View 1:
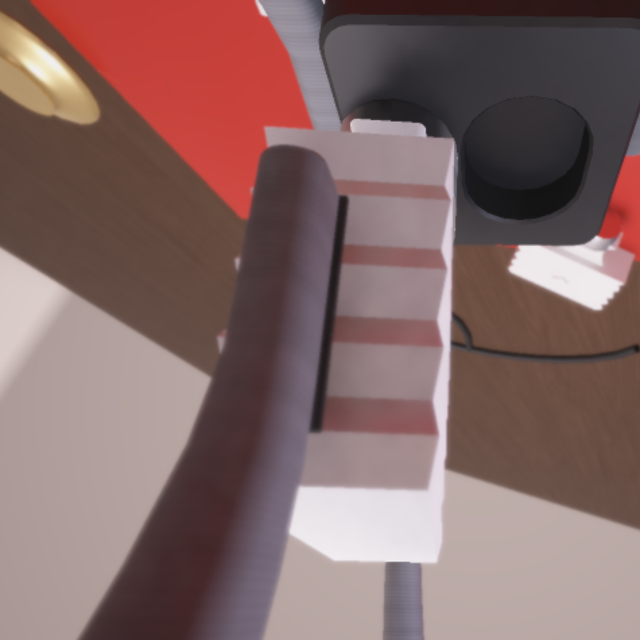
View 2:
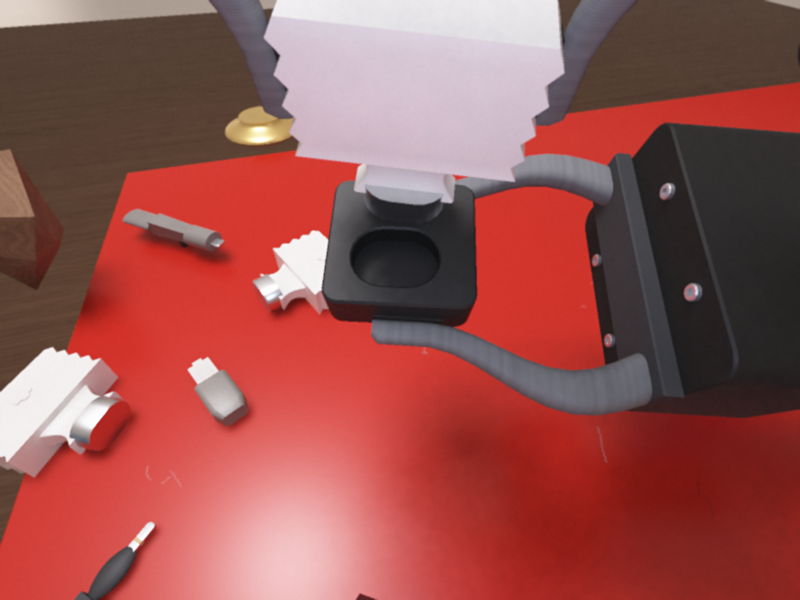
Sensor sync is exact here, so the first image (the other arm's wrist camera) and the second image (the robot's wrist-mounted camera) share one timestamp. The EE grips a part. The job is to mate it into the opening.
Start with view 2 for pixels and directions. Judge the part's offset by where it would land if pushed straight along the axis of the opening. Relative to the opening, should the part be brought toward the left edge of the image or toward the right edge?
It should be brought toward the left edge.

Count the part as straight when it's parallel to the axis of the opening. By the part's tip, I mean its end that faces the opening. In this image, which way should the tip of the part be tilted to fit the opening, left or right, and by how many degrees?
Right, 3 degrees

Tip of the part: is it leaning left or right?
Left.

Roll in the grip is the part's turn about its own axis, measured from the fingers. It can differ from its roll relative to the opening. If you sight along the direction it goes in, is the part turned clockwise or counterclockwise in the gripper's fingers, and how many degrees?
Clockwise, 4 degrees

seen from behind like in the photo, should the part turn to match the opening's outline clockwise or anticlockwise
anticlockwise

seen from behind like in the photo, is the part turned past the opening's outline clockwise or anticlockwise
clockwise

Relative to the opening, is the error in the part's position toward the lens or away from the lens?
Away from the lens
